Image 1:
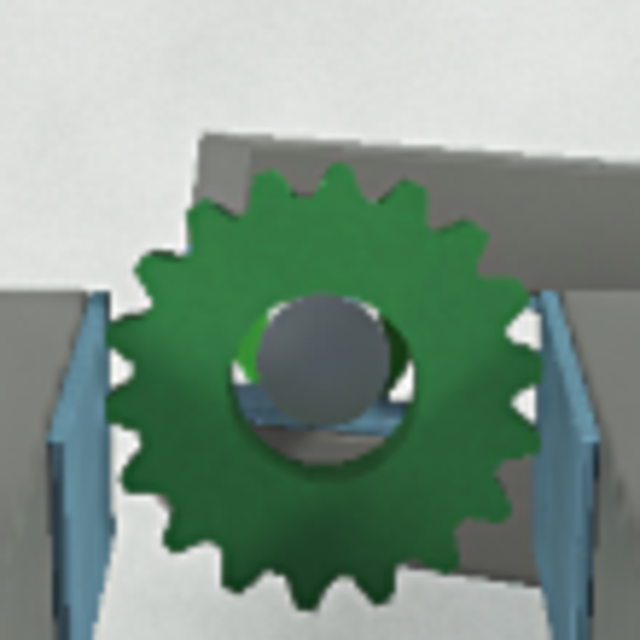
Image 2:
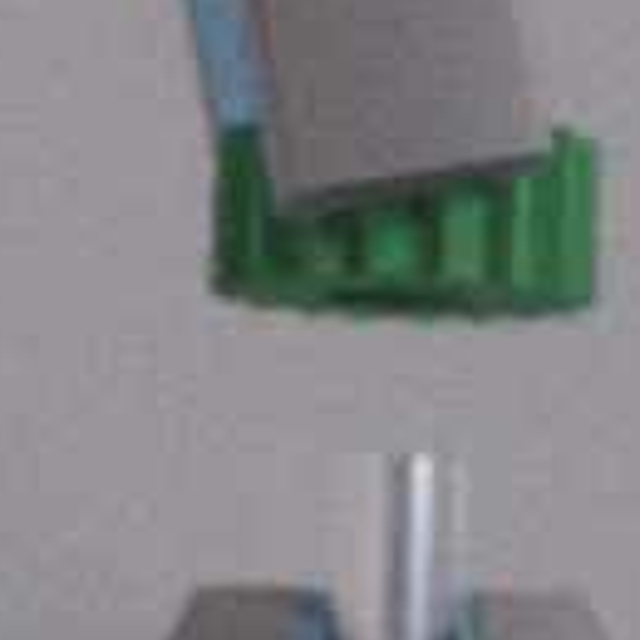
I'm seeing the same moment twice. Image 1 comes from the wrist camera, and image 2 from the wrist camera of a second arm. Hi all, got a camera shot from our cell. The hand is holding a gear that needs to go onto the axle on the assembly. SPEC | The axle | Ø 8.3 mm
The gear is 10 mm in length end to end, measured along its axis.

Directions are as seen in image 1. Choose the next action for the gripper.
It's lined up and straight, so slide it straight on.
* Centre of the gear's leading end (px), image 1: (323, 374)
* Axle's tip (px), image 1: (323, 361)
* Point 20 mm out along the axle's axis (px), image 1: (323, 389)
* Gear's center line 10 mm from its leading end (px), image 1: (323, 390)
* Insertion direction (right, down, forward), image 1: [0.03, -0.11, 0.99]
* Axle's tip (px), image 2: (397, 460)
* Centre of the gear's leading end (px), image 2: (403, 300)
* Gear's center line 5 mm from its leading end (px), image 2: (405, 221)
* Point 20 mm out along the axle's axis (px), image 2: (408, 145)
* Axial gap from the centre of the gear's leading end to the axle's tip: 0.010 m
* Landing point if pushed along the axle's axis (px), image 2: (397, 460)
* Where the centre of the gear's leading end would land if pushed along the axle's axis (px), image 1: (323, 361)

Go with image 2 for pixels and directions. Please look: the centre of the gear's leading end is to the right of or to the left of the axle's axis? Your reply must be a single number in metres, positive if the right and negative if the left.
0.000
